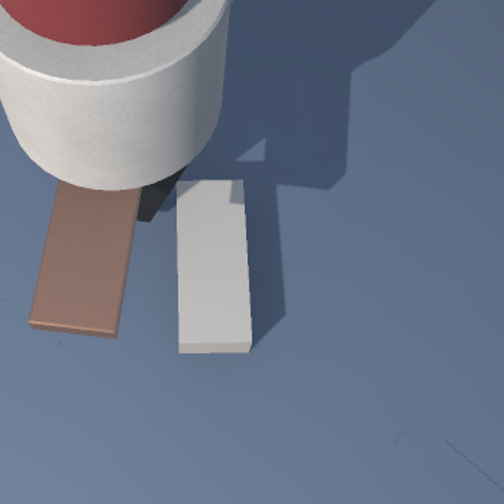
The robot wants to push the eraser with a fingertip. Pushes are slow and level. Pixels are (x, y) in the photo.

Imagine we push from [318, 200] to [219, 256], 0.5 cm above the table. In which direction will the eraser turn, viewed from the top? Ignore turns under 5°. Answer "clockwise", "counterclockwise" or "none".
counterclockwise
